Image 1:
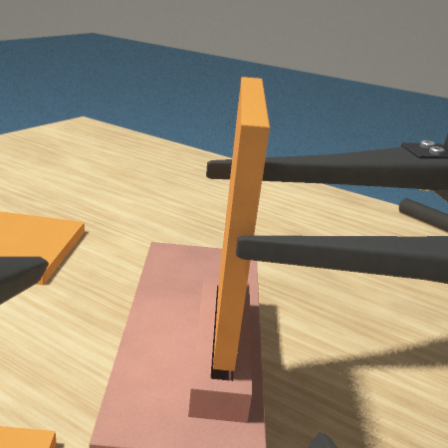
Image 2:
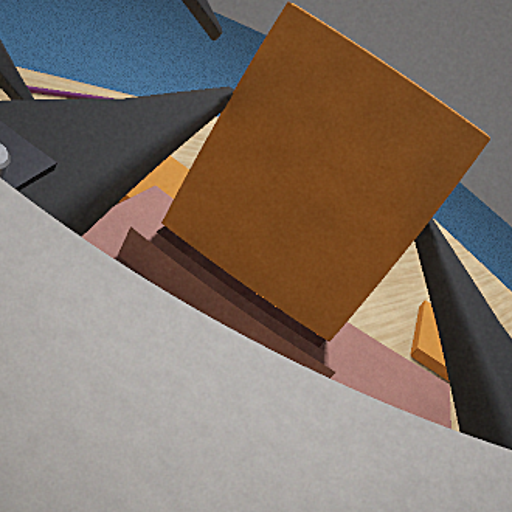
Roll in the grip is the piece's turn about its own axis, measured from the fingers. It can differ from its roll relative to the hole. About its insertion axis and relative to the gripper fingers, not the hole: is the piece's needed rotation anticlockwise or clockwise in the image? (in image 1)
anticlockwise
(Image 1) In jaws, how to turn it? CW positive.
-10.3°
